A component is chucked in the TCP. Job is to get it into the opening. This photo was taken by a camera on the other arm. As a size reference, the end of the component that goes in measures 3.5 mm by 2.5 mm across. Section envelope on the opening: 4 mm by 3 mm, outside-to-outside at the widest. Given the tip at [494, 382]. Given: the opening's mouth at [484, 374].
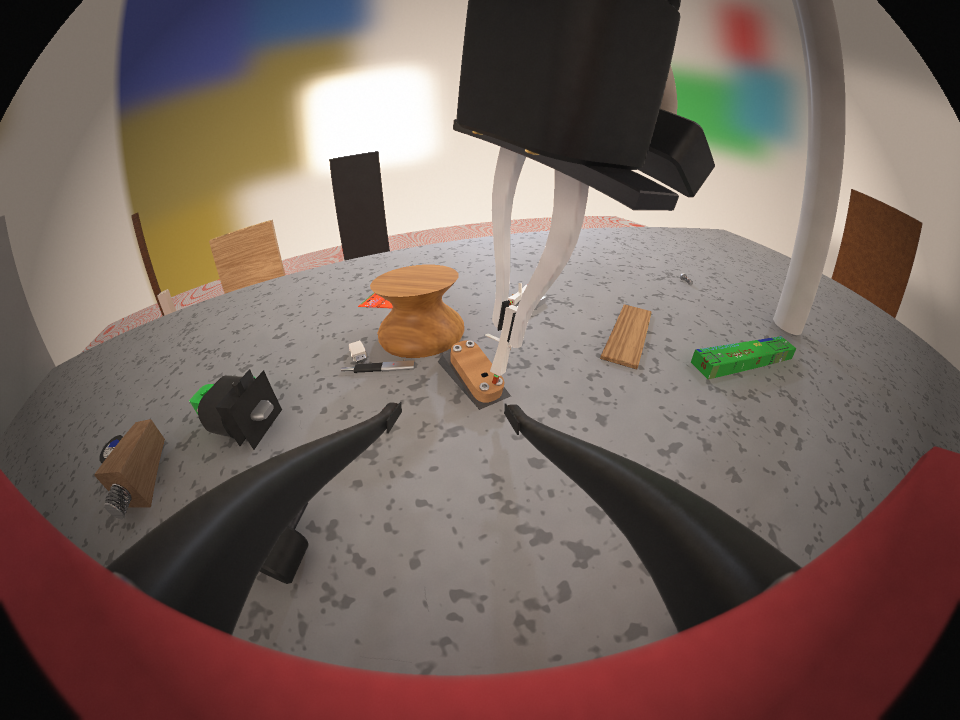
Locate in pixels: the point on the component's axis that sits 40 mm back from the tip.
[511, 318]
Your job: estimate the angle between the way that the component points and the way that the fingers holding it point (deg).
21°
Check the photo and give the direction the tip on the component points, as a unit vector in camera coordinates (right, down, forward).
[-0.20, 0.87, 0.45]
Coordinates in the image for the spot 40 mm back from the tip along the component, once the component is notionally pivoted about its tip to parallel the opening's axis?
[505, 331]
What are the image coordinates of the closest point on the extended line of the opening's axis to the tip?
[485, 371]
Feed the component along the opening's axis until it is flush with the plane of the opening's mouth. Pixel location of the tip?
[494, 385]
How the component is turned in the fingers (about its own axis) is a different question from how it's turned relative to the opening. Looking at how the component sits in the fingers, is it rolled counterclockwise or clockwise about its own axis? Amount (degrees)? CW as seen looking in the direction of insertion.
Hard to tell from this view: somewhere between 19° clockwise and 33° counterclockwise. A closer look or another angle would help.
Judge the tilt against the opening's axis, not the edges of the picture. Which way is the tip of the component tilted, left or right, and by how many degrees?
Left, 3 degrees
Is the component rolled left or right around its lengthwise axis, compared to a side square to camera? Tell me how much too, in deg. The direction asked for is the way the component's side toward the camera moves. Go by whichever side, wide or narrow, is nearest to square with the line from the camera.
Unclear from this view: somewhere between 62° left and 10° left. I'd look again from closer, or from another side.
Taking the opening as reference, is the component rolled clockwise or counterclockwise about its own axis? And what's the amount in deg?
Unclear from this view: somewhere between 16° counterclockwise and 67° counterclockwise. A closer look or another angle would help.
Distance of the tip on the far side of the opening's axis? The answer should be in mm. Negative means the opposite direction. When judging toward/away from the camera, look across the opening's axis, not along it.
-6.8
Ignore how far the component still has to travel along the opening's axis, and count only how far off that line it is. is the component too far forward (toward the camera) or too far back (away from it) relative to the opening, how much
too far forward, 6.8 mm
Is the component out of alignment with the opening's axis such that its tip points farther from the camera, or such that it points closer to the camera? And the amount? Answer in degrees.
Closer, 20°
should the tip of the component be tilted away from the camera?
yes
